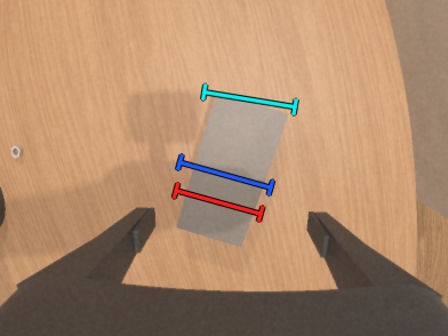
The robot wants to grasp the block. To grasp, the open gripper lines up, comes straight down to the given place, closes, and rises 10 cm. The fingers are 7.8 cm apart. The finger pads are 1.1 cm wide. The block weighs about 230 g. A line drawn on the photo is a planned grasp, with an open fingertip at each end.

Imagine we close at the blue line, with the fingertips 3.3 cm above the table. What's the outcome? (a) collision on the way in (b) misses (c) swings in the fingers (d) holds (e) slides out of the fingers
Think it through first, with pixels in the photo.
Open fingertips: (179, 162) and (270, 187)
Way in: clear.
The fingers overlap it by 0.3 cm from their tips.
Width at the pads: 5.8 cm
Once gripped, the pads press on it head-on.
Weight: about 230 g
Center of mass: (230, 168), 0.3 cm horizontally from the middle of where it's gripped
The pads can hold that.
Answer: d
